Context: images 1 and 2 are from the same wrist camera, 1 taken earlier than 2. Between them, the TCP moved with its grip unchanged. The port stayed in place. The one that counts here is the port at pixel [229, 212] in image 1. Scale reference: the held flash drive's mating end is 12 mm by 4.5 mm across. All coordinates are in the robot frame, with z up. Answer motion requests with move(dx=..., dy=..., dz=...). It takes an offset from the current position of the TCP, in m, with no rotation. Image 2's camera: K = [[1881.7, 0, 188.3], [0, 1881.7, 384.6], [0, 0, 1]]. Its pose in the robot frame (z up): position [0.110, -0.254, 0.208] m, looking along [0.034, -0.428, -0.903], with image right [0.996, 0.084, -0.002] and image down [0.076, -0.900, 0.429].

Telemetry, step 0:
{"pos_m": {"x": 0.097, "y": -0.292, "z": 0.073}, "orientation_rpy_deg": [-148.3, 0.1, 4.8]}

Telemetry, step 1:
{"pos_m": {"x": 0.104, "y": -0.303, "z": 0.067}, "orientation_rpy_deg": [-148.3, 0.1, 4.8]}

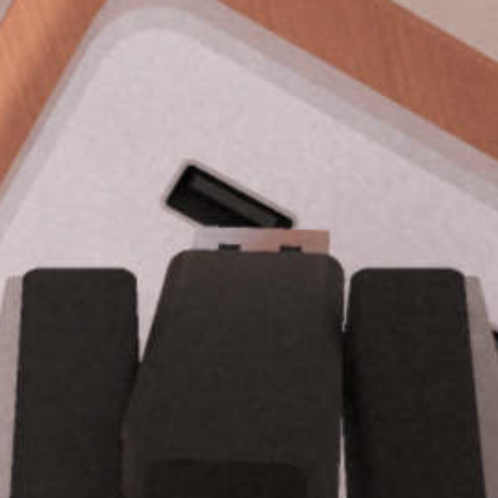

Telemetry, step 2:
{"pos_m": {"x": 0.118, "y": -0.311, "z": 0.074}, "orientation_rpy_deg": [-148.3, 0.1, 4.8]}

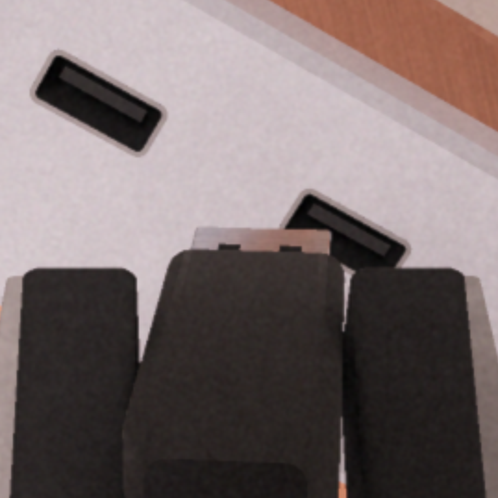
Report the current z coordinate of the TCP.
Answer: 0.074 m
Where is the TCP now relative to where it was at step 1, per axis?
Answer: {"x": 0.014, "y": -0.008, "z": 0.007}
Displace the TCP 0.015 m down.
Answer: move(dx=0.000, dy=0.000, dz=-0.015)
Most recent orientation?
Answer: [-148.3, 0.1, 4.8]
